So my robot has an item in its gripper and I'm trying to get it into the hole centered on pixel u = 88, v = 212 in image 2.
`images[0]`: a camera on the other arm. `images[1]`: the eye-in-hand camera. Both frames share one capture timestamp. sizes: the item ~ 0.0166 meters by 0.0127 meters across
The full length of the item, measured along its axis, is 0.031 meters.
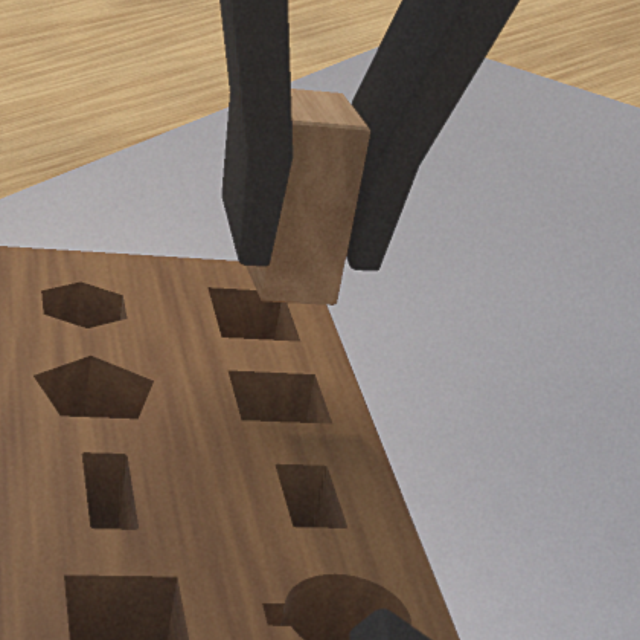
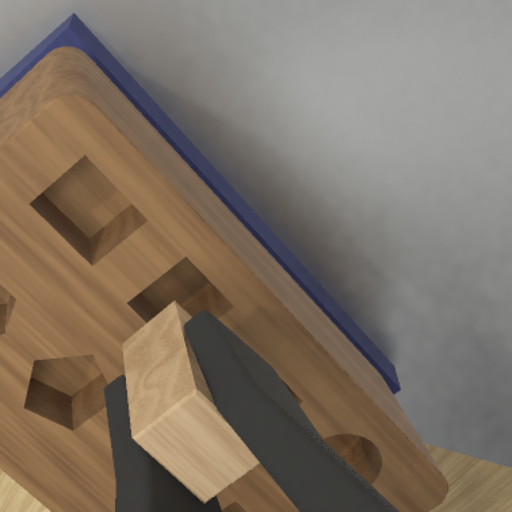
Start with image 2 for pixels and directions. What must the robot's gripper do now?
Swing the item's back end 3° away from the camera, pivoting on its leading end. Move the item 11.5 mm left and 22.0 mm toward the camera. Then slide it straight in.
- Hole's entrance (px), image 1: (253, 313)
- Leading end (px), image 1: (287, 282)
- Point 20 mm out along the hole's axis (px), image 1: (270, 216)
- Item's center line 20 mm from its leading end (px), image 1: (307, 169)
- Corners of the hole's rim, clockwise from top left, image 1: (207, 287), (283, 291), (300, 341), (221, 337)
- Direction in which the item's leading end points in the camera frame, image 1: [-0.17, 0.90, 0.41]
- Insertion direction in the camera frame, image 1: [-0.17, 0.87, 0.46]
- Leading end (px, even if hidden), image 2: (178, 350)
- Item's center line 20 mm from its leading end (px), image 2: (191, 410)
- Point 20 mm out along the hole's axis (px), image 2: (93, 256)
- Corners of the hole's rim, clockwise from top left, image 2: (29, 203), (84, 154), (148, 220), (92, 266)
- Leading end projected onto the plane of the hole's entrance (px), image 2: (164, 298)
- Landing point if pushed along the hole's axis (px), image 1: (268, 385)
